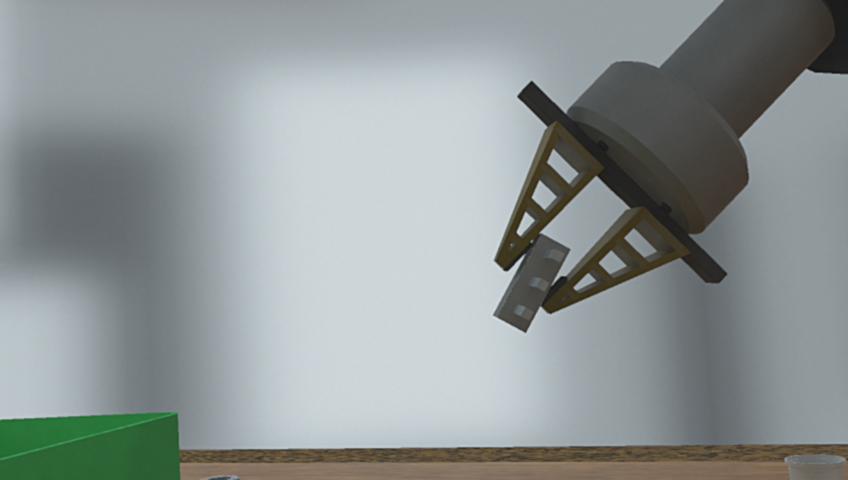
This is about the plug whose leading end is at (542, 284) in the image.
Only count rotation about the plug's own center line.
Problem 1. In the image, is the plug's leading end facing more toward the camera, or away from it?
toward
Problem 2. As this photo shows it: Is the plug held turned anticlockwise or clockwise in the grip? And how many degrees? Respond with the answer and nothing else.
anticlockwise, 16 deg
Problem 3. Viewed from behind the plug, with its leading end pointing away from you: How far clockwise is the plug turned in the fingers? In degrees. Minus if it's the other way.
+16
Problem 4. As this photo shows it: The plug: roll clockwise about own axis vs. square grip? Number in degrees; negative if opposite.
-16
